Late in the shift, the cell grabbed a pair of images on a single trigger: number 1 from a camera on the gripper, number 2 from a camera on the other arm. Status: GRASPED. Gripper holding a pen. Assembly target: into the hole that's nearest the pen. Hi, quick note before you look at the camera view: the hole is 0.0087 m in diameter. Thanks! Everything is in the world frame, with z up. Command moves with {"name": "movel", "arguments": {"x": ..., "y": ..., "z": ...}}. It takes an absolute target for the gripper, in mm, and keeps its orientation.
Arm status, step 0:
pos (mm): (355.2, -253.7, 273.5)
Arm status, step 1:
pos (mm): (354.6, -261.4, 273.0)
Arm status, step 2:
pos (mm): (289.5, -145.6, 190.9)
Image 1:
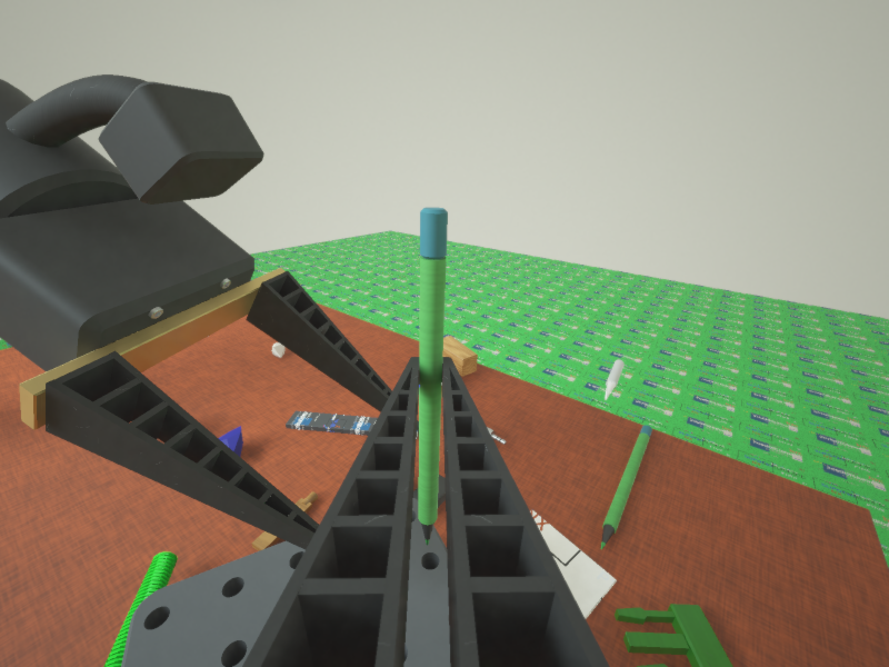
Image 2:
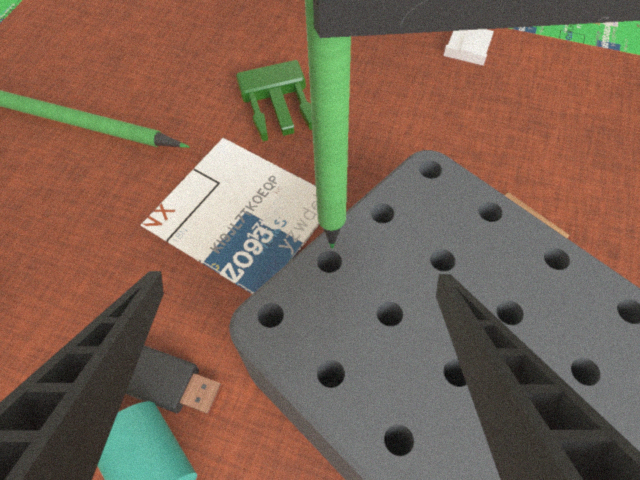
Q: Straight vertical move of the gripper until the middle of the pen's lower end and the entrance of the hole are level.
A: {"name": "movel", "arguments": {"x": 289.5, "y": -145.6, "z": 178.7}}
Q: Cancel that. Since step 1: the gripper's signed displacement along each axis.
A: (-65.1, 115.8, -82.1)
